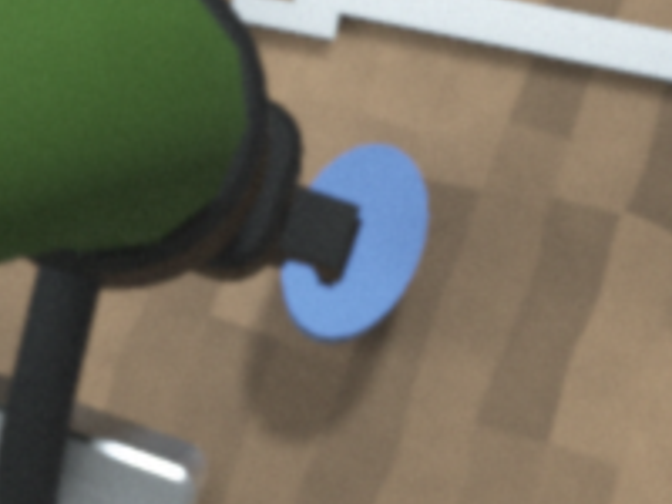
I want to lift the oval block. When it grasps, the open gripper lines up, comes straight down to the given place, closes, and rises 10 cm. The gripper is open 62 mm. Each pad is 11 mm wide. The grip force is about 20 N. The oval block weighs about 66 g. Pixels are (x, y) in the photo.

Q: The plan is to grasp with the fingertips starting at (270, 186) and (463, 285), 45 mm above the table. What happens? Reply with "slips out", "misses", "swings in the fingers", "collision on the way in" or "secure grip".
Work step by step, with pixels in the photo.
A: Way in: clear.
Between the pads: nothing. They close 2 mm short of it.
Answer: misses
